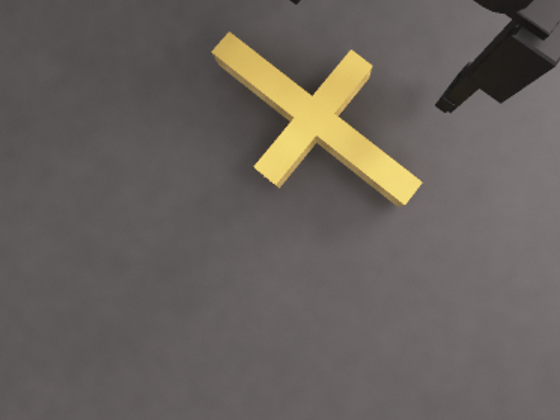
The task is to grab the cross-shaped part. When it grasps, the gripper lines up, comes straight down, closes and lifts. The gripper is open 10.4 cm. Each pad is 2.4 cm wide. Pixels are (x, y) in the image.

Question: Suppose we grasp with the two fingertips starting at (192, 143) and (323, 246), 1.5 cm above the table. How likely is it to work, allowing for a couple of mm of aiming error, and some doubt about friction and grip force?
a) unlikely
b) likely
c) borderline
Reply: c
